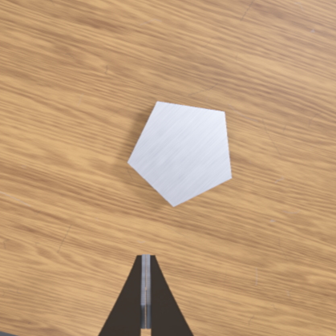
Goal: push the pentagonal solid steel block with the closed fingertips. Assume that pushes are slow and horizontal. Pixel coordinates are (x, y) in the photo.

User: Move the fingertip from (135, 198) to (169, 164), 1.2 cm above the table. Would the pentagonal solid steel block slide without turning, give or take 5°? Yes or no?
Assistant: Yes
